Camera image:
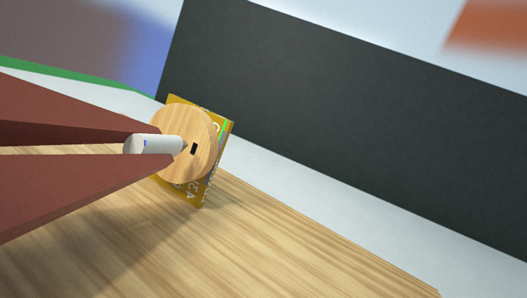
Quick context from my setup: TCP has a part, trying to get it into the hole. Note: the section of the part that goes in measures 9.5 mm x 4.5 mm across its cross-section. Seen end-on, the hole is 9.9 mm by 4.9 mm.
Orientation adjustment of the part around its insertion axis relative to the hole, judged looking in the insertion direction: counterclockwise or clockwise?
counterclockwise
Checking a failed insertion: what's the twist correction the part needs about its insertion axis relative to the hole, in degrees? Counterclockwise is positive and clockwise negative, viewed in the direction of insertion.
28°
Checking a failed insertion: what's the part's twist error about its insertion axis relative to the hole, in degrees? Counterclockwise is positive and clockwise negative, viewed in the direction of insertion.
-28°
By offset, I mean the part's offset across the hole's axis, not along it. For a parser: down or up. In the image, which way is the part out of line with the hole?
up
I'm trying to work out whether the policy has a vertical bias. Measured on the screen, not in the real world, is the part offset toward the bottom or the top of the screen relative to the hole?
Top
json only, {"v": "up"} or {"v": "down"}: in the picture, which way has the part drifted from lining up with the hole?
{"v": "up"}
